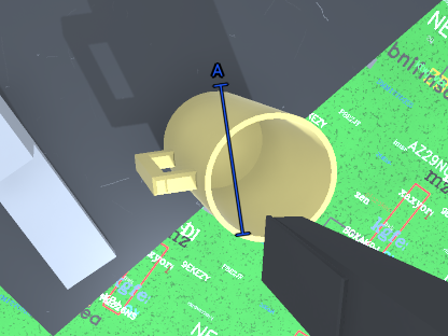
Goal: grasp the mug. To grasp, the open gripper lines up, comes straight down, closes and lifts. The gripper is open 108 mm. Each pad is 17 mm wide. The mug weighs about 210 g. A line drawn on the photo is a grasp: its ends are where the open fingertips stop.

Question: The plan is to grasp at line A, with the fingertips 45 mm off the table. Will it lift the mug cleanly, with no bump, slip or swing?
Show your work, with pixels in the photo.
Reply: Open fingertips: (220, 85) and (242, 234)
Way in: clear.
The fingers overlap it by 36 mm from their tips.
Width at the pads: 79 mm
Once gripped, the pads press on it head-on.
Weight: about 210 g
Center of mass: (226, 156), 1 mm horizontally from the middle of where it's gripped
The pads can hold that.
Answer: Yes.
